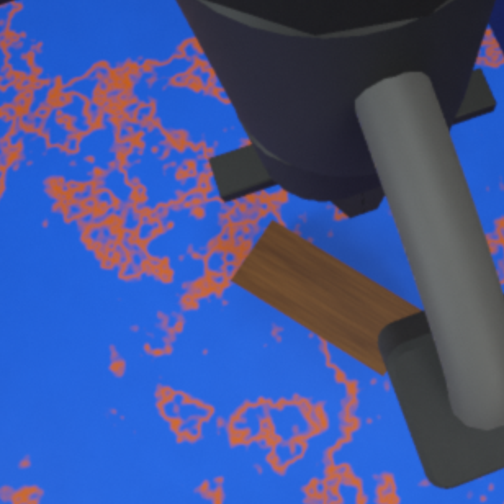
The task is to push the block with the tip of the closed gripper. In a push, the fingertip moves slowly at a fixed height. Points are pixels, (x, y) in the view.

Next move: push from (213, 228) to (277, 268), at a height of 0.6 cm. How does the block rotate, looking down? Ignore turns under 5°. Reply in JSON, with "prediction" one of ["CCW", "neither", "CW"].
{"prediction": "neither"}
